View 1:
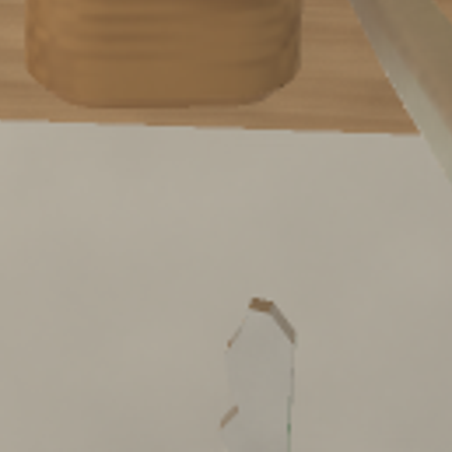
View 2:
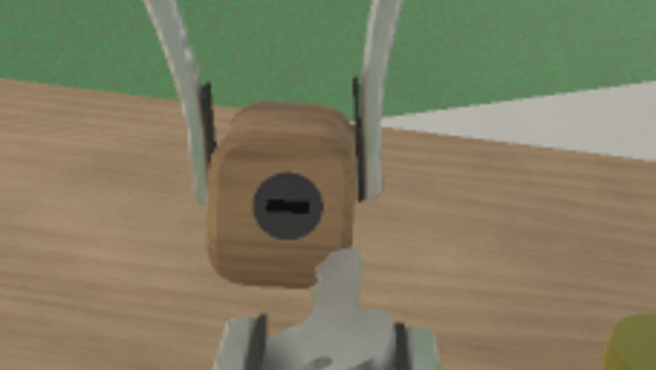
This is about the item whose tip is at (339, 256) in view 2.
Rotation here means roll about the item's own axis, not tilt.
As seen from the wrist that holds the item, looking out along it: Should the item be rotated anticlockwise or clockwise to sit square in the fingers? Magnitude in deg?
20.0° clockwise
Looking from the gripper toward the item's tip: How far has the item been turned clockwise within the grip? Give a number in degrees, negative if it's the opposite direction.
-20.0
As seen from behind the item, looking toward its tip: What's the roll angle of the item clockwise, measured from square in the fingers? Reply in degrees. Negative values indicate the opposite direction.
-20.0
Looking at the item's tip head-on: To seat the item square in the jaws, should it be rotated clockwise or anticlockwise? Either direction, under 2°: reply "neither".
Anticlockwise
